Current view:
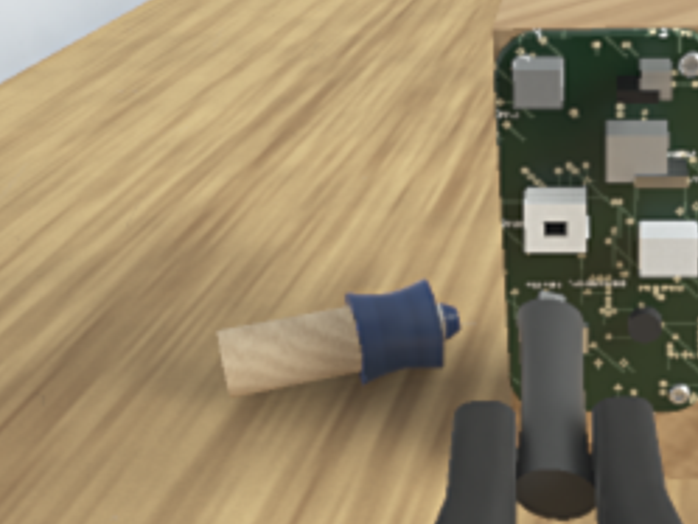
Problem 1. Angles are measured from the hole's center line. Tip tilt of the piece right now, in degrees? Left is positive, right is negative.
+4°
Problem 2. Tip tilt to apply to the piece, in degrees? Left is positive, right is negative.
-4°
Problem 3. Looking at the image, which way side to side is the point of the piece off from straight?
Left
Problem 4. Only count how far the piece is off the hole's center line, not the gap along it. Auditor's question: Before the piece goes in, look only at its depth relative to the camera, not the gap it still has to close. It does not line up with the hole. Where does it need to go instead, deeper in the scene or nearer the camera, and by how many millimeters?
Nearer the camera, 1 mm
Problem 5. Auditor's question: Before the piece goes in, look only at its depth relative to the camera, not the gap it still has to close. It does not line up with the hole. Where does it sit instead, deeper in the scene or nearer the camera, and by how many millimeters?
Deeper in the scene, 1 mm
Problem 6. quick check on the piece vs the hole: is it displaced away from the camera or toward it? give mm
away from the camera, 1 mm
